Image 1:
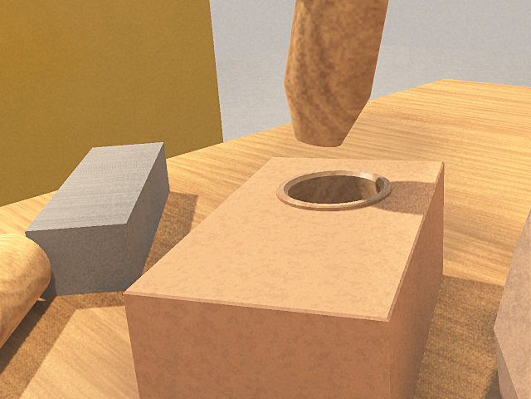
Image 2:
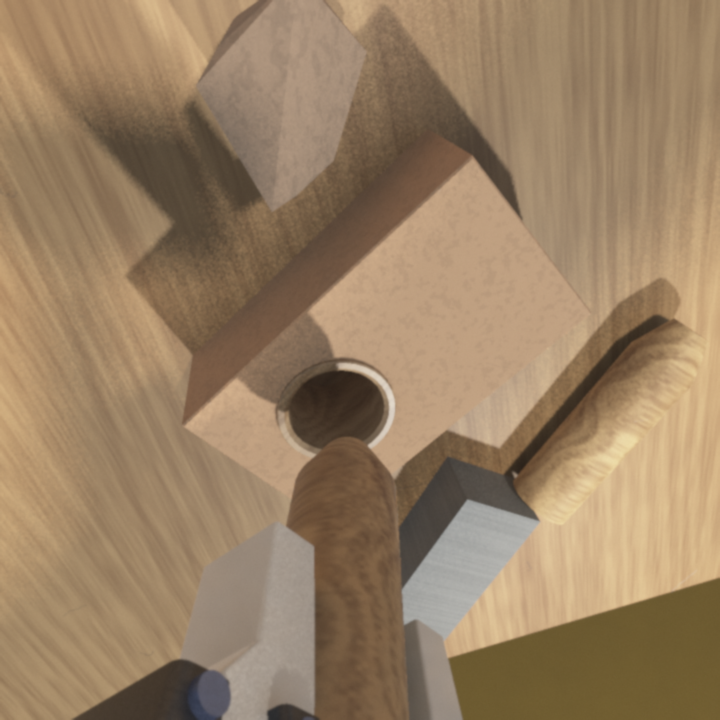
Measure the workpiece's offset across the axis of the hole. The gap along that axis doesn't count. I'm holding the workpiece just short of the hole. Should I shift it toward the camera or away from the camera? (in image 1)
I should shift it toward the camera.
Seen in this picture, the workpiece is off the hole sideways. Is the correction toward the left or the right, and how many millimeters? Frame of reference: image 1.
Toward the right, 3.8 mm
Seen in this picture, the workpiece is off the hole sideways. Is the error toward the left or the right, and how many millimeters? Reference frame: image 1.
Toward the left, 3.8 mm
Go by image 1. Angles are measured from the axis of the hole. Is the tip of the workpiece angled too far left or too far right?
Too far left
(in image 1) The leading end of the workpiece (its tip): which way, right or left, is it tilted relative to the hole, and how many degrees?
Left, 12°
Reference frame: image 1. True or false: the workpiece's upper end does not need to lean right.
true
